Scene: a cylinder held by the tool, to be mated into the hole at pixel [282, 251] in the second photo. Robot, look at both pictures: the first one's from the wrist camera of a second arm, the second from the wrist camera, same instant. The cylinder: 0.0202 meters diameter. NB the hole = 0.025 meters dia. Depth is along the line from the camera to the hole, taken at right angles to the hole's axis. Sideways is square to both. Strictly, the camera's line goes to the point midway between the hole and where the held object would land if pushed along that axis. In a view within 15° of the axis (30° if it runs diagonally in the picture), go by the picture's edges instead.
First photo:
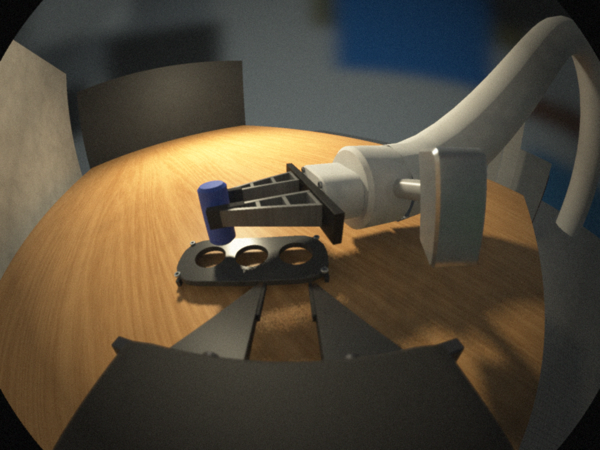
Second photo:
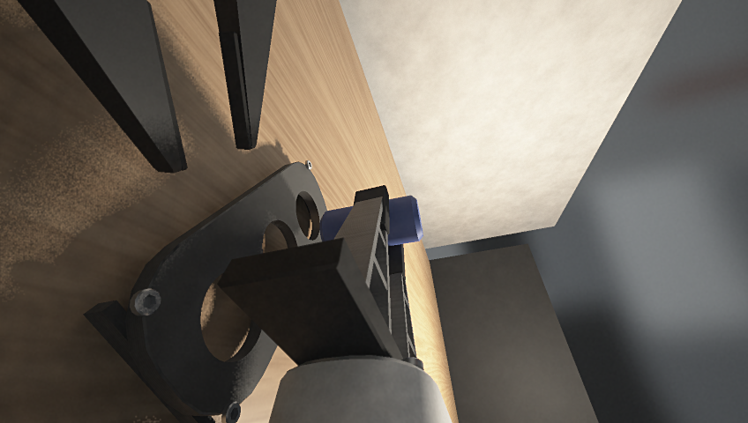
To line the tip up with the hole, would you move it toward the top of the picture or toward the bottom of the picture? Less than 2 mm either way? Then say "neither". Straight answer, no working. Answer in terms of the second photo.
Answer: down

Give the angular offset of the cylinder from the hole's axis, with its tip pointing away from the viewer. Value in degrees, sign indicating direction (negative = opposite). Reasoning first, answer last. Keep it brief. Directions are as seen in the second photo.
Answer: If it were straight, the cylinder would be seen about 68° from end-on
It's seen about 69° from end-on
Its rear end leans 69 - 68 = 1° away from the viewer, so its tip points toward the viewer
So: -1

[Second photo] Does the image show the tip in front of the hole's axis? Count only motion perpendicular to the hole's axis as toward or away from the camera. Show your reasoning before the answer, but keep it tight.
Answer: The second photo: tip at (326, 233), hole at (282, 251)
The first photo: tip at (223, 239), hole at (251, 255)
Let g be the gap along the axis, d the offset away from the second photo's camera, and s the offset downward in the second photo
s ≈ -3.9 mm
In the second photo it looks 20.2 mm out along the axis: 0.86 g + 0.52 d + 0.01 s = 20.2
In the first photo it looks -18.6 mm across the axis (right is positive): -0.77 d + 0.63 s = -18.6
Solving: g = 10.9 mm, d = 21.0 mm
So: no

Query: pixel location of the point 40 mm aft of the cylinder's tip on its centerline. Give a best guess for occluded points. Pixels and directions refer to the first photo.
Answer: (211, 188)

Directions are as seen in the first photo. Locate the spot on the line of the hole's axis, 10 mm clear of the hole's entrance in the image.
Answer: (249, 244)

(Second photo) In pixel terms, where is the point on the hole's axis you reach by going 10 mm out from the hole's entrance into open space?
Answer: (305, 246)

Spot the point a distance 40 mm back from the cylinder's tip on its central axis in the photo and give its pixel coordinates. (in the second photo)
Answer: (413, 218)

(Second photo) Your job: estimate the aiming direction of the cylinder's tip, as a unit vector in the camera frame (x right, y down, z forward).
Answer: [-0.97, 0.17, 0.19]

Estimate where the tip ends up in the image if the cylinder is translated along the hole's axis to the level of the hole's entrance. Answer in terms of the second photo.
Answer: (305, 237)

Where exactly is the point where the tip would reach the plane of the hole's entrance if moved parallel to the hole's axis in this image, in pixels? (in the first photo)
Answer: (226, 251)
